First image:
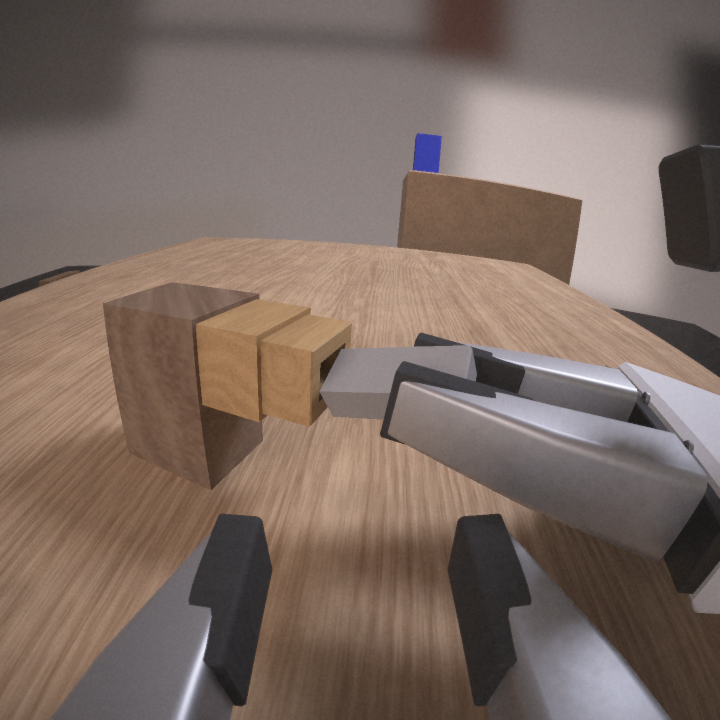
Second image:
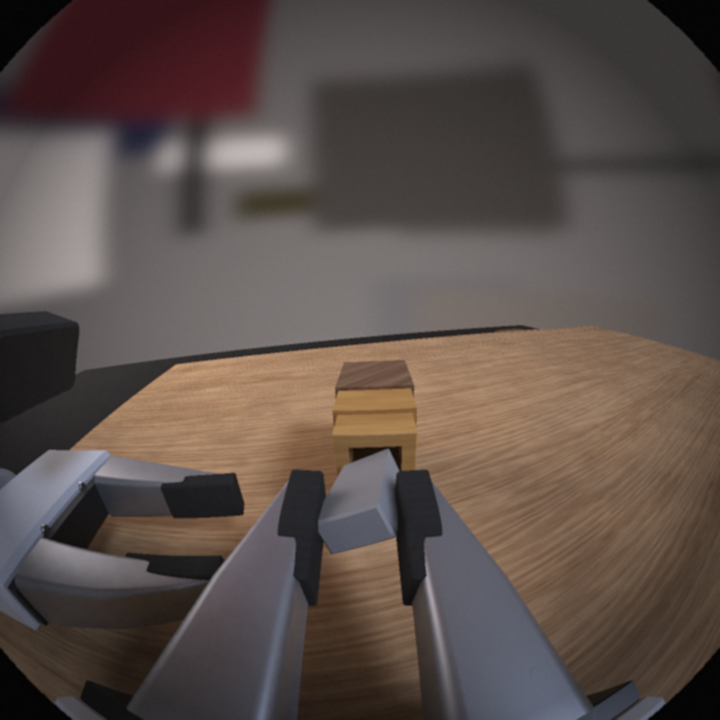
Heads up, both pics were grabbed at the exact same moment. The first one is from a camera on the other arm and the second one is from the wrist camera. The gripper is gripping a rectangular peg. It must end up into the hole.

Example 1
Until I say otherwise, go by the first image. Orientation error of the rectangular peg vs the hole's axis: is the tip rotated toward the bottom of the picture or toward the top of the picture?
down
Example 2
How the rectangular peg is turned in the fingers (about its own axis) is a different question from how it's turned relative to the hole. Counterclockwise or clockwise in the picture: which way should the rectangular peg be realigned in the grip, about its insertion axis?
clockwise
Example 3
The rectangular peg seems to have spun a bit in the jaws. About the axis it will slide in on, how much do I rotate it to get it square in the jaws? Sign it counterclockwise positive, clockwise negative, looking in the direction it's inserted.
-25°
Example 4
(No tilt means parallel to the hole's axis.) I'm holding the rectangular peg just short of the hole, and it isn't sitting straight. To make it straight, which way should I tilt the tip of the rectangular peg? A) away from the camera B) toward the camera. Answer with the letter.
B
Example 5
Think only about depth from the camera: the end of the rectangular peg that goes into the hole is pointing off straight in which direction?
Away from the camera
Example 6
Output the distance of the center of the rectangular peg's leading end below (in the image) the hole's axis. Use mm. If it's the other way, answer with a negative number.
+3.2
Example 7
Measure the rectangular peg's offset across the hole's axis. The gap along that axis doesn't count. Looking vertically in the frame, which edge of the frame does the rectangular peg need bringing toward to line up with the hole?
The top edge
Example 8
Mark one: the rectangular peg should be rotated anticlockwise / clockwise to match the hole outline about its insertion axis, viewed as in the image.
clockwise
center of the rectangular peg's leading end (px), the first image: (335, 382)
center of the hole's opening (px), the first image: (332, 371)
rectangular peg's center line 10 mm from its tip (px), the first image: (364, 382)
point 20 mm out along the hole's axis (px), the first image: (395, 384)
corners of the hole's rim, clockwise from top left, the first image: (320, 363), (345, 342), (343, 377), (319, 402)
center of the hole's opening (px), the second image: (375, 460)
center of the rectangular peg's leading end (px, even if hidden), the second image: (372, 469)
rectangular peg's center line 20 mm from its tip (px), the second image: (365, 493)
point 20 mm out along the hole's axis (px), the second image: (375, 496)
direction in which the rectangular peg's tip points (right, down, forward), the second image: [0.15, -0.02, 0.99]
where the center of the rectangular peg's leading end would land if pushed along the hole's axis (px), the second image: (372, 467)
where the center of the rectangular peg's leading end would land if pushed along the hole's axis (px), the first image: (330, 381)
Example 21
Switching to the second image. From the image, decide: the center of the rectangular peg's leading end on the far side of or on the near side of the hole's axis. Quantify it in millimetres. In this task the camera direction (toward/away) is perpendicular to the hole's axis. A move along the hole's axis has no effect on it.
far side, 3.0 mm
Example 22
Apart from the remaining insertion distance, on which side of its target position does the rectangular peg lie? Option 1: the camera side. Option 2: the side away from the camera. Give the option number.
2
